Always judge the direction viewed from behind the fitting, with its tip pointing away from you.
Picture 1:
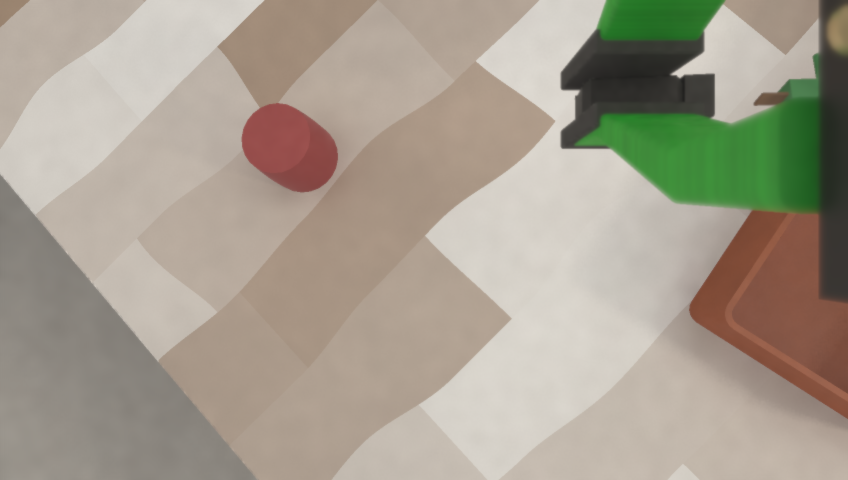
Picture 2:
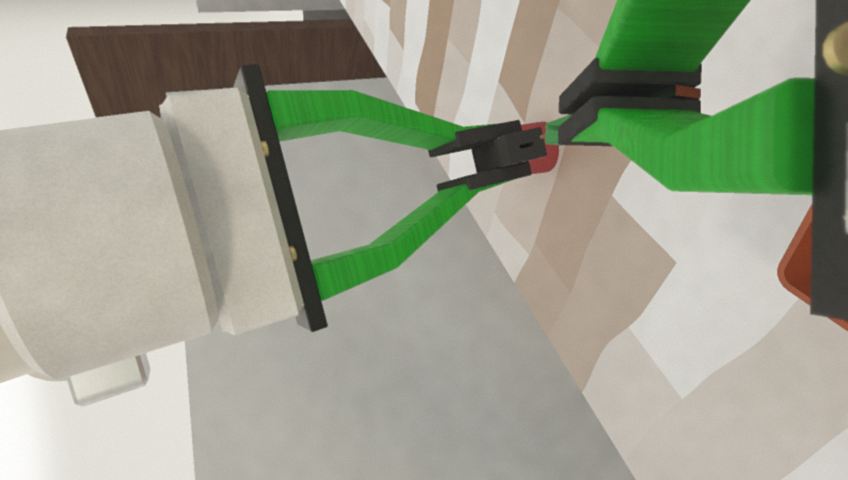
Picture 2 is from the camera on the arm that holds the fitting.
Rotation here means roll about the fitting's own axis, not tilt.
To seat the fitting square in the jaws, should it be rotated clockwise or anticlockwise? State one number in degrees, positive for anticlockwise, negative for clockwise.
0

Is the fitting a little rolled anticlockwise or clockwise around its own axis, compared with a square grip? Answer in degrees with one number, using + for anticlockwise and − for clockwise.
0
